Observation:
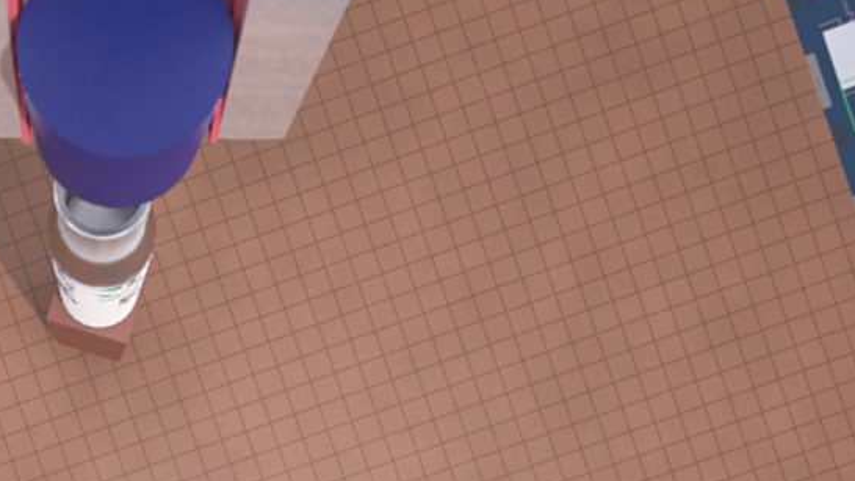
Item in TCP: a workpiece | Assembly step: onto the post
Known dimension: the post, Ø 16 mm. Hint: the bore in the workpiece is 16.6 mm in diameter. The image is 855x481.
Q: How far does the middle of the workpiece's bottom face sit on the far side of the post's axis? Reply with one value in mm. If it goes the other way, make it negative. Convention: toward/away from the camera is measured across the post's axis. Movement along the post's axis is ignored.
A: -2.9
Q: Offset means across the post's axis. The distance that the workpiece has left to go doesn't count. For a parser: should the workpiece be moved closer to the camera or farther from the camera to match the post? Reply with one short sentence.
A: It should be moved farther from the camera.
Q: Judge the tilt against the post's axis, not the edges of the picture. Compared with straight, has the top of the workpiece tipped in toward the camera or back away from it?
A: It has tipped 2.2 degrees in toward the camera.
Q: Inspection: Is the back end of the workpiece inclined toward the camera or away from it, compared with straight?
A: The back end is inclined 2.2° toward the camera.
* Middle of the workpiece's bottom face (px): [118, 123]
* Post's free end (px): [103, 188]
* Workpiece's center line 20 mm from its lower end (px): [124, 49]
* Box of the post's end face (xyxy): [54, 139, 152, 238]
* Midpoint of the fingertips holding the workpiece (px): [119, 119]
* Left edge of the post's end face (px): [54, 185]
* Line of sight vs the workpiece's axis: 18.1°
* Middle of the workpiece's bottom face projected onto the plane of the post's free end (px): [111, 207]
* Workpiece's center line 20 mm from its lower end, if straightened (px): [124, 41]
